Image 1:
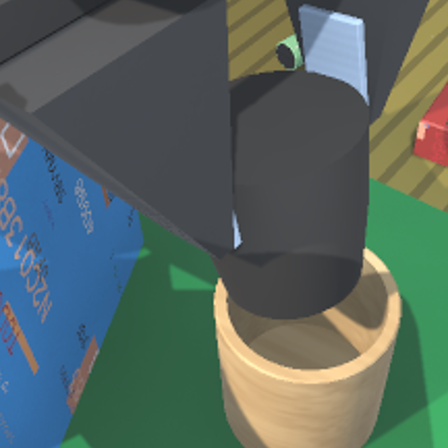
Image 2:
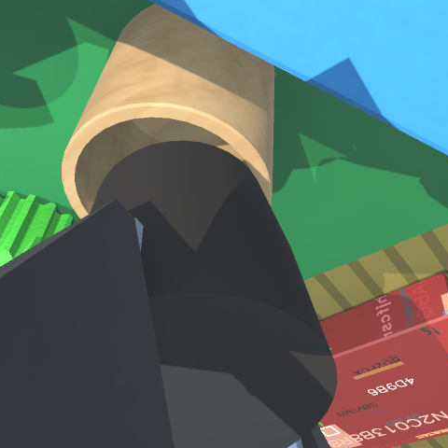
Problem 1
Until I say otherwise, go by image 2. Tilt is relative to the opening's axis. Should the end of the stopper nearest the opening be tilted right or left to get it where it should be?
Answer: right
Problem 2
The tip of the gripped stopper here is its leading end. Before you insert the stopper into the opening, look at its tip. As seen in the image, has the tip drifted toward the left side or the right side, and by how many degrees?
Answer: The left side, 9 degrees
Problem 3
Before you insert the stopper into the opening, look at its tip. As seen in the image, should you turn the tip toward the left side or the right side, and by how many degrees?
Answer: The right side, 9 degrees
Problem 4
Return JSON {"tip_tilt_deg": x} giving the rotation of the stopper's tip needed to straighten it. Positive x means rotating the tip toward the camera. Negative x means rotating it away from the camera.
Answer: {"tip_tilt_deg": 7}
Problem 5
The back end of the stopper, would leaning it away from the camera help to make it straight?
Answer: Yes
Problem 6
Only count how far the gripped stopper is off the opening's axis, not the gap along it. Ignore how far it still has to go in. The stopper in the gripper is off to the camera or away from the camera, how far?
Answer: To the camera, 2.8 mm.
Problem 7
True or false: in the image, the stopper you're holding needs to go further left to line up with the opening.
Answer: True
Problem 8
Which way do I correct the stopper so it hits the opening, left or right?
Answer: left
